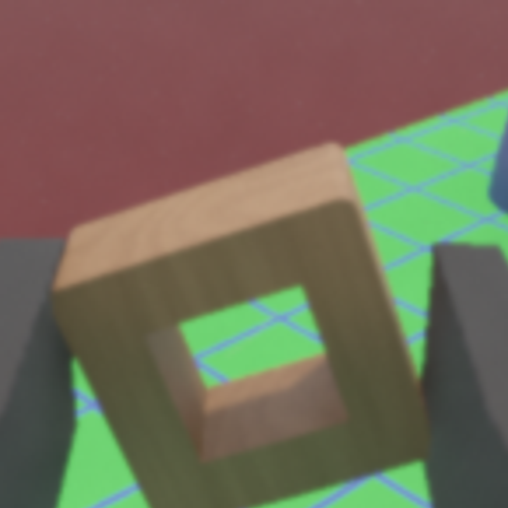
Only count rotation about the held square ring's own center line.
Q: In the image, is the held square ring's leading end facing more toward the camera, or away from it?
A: away
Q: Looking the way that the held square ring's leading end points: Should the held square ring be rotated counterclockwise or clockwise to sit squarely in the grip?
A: clockwise
